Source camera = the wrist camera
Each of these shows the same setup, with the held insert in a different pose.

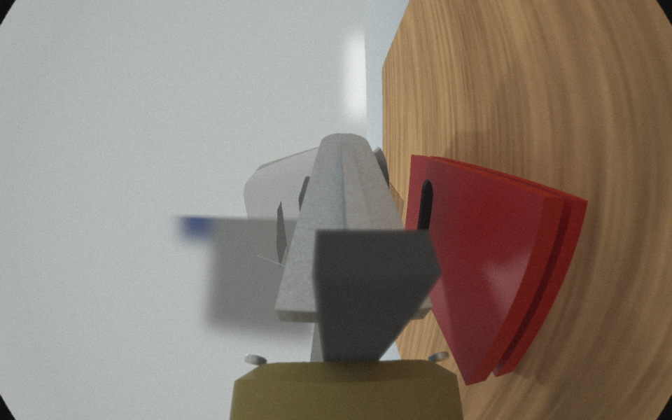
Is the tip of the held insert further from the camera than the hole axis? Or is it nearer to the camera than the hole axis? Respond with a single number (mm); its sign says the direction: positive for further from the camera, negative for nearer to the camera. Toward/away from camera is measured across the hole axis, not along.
-1.7
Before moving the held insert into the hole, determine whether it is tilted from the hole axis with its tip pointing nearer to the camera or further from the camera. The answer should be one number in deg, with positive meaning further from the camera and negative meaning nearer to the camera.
0
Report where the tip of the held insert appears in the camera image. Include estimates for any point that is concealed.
(401, 212)
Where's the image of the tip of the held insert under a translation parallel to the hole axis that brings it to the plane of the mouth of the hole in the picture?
(425, 213)

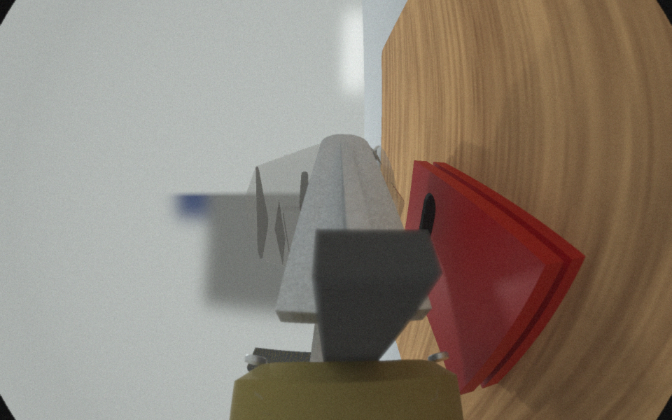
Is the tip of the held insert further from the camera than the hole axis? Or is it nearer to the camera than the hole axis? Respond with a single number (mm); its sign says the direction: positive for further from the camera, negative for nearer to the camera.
-0.6
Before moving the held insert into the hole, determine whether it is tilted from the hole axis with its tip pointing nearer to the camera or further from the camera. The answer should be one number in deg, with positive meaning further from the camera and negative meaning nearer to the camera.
4
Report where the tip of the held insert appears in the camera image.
(400, 210)
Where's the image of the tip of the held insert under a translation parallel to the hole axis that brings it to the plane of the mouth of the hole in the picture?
(425, 210)

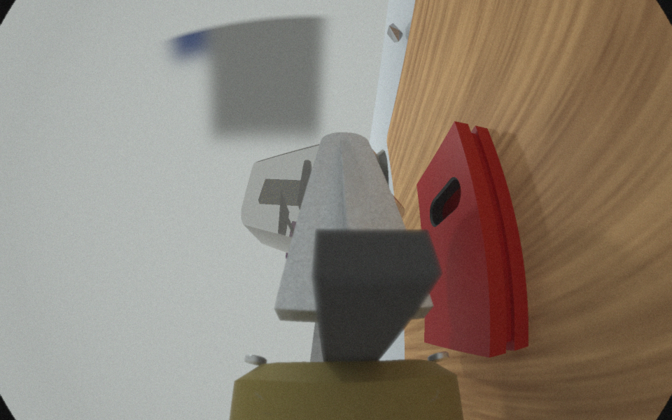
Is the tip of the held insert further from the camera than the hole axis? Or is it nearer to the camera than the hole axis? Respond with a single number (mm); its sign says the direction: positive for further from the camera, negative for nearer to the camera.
-2.9
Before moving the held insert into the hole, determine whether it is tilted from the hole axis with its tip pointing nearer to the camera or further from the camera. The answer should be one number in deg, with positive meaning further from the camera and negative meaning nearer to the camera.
-1
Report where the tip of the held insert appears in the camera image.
(400, 215)
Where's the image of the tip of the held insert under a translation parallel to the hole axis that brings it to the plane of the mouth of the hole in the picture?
(445, 218)

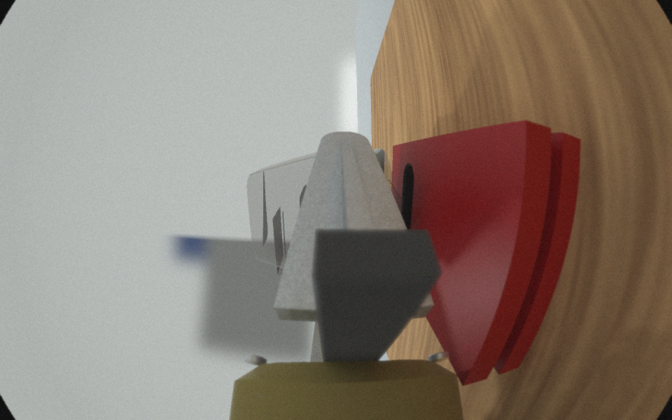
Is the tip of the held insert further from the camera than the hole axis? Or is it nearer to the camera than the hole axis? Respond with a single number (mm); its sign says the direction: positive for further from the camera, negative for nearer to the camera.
5.8
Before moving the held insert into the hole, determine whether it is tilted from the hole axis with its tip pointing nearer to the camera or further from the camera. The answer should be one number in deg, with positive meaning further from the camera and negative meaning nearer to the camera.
2
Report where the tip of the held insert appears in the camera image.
(400, 212)
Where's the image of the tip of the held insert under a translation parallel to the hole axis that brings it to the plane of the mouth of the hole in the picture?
(402, 212)
